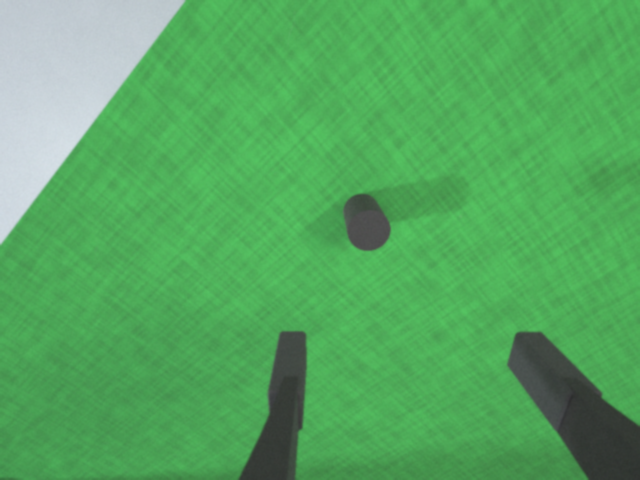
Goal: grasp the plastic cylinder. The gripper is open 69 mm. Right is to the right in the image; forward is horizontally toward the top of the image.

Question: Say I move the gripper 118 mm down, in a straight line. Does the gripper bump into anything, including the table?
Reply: Yes.

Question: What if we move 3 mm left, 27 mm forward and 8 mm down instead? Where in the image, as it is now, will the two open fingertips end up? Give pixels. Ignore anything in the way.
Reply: [298, 266] and [505, 266]

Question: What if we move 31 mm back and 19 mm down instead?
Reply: [310, 375] and [469, 375]

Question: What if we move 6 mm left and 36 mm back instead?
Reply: [291, 424] and [472, 425]
